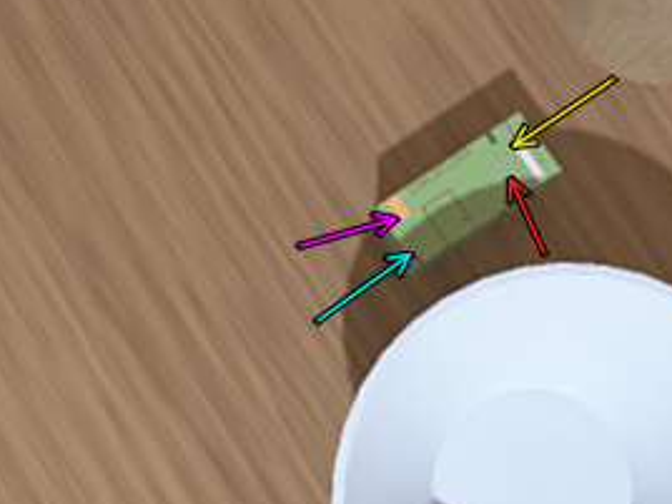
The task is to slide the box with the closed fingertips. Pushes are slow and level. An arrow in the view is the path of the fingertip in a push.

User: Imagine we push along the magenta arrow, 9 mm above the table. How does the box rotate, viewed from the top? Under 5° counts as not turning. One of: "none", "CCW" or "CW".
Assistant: none
